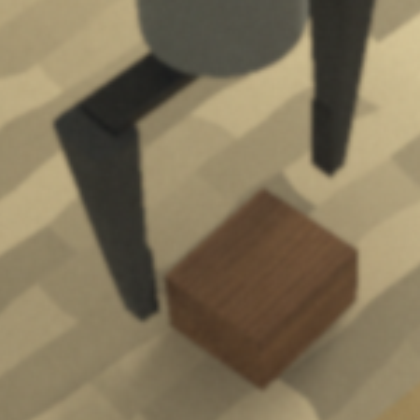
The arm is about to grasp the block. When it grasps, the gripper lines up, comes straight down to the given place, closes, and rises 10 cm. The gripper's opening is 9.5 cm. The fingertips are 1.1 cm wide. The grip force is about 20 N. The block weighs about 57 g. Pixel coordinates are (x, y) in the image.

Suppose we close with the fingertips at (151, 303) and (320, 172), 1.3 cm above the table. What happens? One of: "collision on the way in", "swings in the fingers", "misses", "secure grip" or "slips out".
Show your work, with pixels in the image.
Way in: clear.
The fingers overlap it by 2.0 cm from their tips.
They meet a corner or a slope.
That's too steep for friction to hold.
Answer: slips out
